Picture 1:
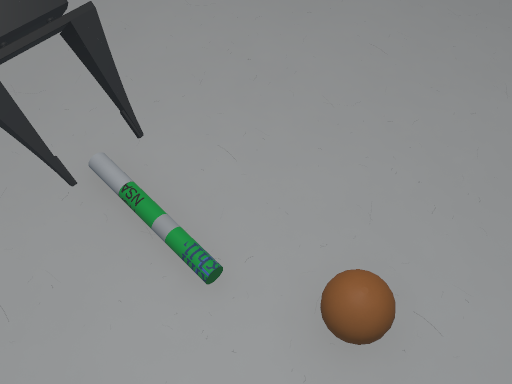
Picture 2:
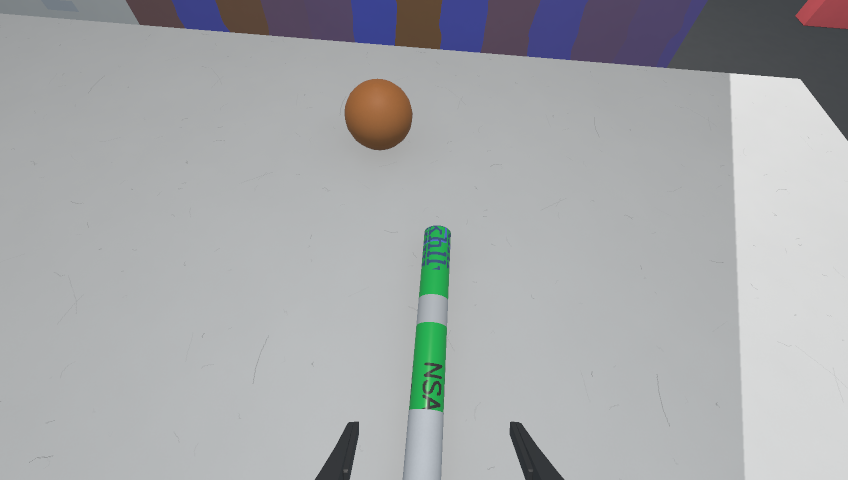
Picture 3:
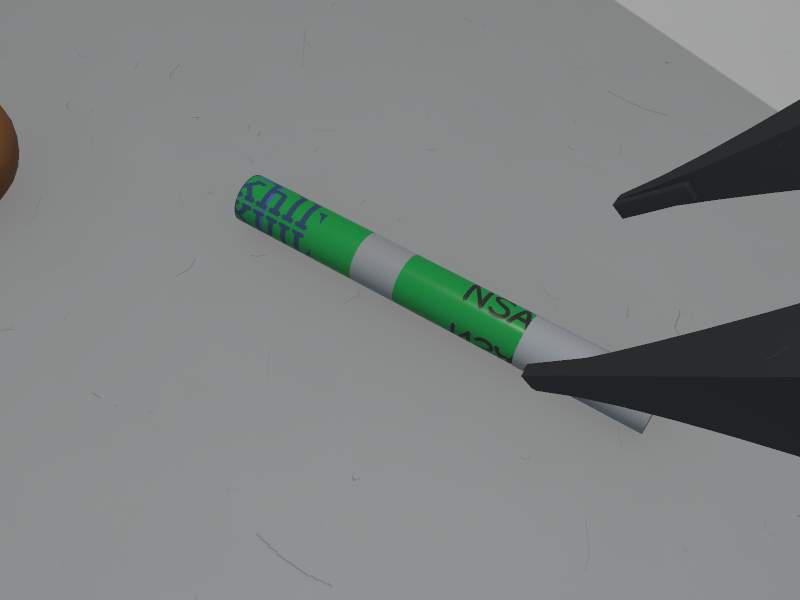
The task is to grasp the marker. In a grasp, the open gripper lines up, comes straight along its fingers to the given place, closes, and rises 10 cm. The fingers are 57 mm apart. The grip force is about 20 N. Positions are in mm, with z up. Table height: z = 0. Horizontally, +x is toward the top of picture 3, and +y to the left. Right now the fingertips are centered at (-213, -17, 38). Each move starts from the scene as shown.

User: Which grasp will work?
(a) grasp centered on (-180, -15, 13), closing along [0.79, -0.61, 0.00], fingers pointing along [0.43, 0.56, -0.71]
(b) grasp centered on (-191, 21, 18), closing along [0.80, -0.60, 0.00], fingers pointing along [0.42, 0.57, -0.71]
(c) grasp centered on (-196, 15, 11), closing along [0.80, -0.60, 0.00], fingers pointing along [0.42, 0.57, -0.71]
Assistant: (c)
